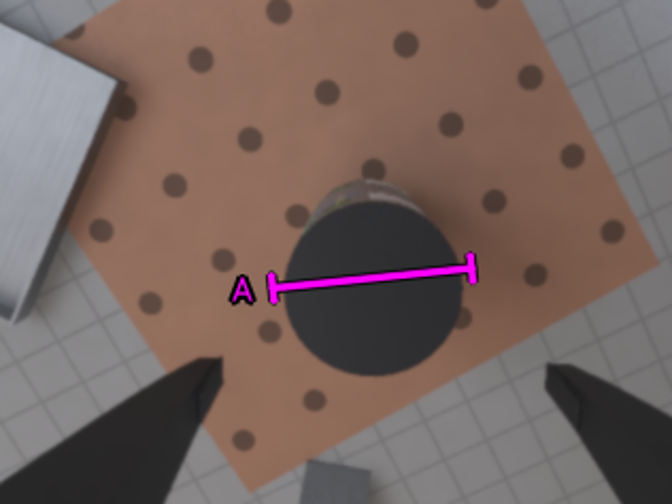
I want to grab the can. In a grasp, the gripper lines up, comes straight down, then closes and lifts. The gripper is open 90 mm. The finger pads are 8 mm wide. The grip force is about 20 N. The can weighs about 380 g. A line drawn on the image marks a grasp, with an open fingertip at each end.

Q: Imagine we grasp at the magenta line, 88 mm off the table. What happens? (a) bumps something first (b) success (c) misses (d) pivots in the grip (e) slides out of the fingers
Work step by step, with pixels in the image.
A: Open fingertips: (272, 288) and (471, 268)
Way in: clear.
The fingers overlap it by 22 mm from their tips.
Width at the pads: 73 mm
Once gripped, the pads press on it head-on.
Weight: about 380 g
Center of mass: (369, 260), 0 mm horizontally from the middle of where it's gripped
The pads can hold that.
Answer: b
